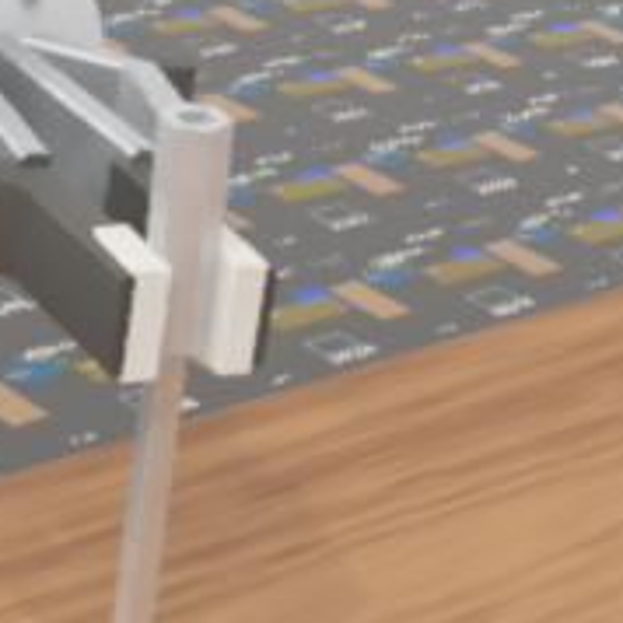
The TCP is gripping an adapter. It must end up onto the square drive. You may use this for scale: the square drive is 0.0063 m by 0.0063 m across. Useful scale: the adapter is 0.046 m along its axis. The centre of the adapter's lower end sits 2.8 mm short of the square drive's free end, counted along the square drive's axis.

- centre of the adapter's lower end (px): [175, 340]
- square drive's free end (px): [166, 353]
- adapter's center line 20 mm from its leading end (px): [183, 247]
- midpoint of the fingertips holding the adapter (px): [194, 323]
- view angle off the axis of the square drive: 64.5°
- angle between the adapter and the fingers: 90.1°
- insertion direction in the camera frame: [-0.13, 0.84, 0.53]
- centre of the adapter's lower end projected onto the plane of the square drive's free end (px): [173, 353]
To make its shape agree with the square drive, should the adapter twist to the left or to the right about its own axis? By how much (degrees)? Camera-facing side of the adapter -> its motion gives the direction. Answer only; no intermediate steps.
0.0°
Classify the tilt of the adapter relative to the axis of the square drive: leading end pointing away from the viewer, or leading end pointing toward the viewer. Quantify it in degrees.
1.1° away
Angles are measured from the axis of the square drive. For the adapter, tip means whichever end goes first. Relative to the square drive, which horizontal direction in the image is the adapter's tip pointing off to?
Right
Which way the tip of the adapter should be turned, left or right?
It should be turned to the left.
